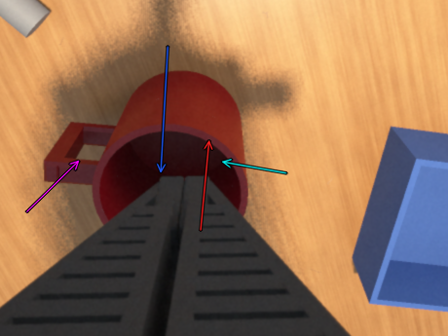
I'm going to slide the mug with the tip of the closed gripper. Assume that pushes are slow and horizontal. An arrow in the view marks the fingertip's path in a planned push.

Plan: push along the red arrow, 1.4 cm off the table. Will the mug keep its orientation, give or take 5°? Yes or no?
No
